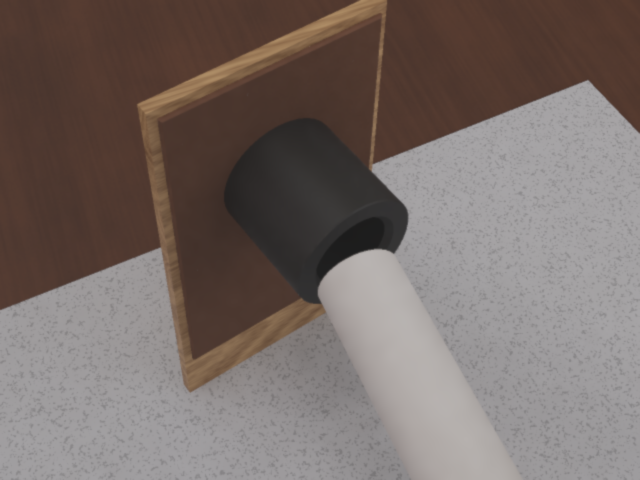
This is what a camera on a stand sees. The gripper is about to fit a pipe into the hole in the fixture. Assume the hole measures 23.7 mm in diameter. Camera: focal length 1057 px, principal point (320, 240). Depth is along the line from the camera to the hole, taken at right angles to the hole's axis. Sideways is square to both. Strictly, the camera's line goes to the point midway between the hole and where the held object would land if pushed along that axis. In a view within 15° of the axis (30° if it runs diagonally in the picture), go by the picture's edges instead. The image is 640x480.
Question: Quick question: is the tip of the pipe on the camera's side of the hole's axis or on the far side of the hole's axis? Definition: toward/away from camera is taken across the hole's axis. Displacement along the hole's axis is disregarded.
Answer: Camera's side
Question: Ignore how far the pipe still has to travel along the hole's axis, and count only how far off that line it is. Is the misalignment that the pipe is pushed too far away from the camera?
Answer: No
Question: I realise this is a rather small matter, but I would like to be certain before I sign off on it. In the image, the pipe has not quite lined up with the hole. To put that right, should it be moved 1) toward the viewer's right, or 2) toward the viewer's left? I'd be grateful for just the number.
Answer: 1
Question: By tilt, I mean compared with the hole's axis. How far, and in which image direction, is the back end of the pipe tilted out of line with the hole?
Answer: 12° to the left
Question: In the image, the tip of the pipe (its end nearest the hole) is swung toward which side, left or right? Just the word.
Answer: right
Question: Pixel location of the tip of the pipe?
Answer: (357, 278)
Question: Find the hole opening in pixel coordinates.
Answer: (354, 253)
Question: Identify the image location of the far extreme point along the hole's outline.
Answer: (367, 268)
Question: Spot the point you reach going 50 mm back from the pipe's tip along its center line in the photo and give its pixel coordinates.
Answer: (442, 435)
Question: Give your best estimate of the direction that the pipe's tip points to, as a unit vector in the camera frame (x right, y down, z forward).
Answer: [-0.39, -0.75, 0.54]
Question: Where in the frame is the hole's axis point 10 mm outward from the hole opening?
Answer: (376, 278)
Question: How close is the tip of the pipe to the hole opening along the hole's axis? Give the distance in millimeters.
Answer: 9.3 mm
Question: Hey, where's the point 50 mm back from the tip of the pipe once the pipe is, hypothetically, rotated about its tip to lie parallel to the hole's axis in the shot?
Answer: (480, 414)
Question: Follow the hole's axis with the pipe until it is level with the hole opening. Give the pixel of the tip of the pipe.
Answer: (337, 255)
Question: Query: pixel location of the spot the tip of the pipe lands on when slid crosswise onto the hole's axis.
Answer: (375, 276)
